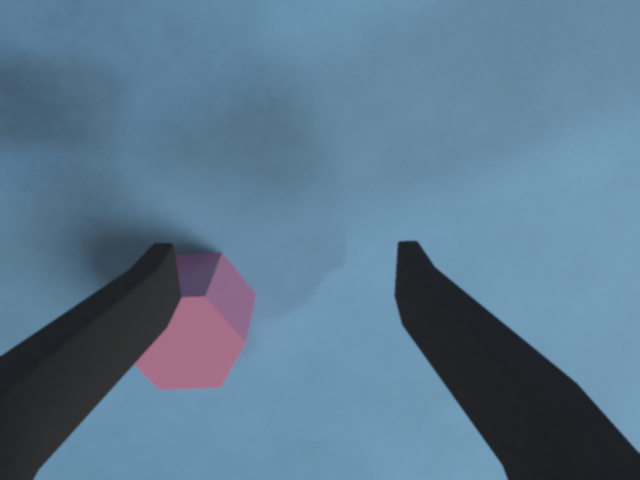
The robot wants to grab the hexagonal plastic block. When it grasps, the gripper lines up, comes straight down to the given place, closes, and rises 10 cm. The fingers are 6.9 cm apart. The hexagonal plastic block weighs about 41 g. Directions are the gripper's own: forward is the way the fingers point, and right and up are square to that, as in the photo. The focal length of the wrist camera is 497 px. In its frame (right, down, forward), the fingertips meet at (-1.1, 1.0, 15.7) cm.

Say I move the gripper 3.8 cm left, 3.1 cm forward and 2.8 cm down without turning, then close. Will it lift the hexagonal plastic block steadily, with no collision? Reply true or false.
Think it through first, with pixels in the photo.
Open fingertips: (110, 296) and (284, 295)
Their height above the table: 0.8 cm
Way in: clear.
The fingers overlap it by 2.4 cm from their tips.
Width at the pads: 4.5 cm
Once gripped, the pads press on it head-on.
Weight: about 41 g
Center of mass: (191, 319), 0.5 cm horizontally from the middle of where it's gripped
The pads can hold that.
Answer: true
